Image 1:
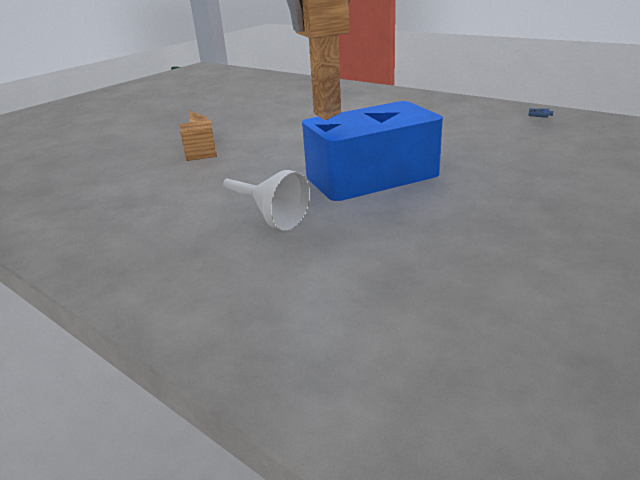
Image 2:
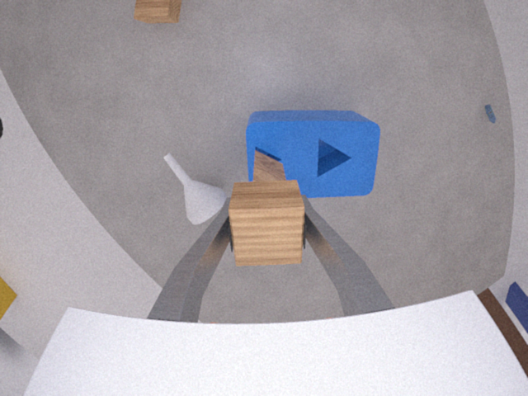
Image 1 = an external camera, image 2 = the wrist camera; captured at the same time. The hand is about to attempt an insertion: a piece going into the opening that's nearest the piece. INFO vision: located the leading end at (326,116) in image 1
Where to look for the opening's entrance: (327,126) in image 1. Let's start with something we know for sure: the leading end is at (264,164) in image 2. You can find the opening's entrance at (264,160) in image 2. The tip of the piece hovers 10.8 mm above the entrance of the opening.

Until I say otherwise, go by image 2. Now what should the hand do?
It's lined up and straight, so push it straight in.
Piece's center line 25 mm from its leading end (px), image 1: (325,91)
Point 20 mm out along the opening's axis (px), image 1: (326,107)
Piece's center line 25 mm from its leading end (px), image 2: (265,174)
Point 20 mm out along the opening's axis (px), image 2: (264,167)
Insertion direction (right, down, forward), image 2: [-0.03, -0.46, 0.89]
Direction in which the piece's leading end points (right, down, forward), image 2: [-0.03, -0.46, 0.89]
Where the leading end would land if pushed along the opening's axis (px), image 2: (264,160)
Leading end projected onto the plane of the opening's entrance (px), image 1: (327,126)
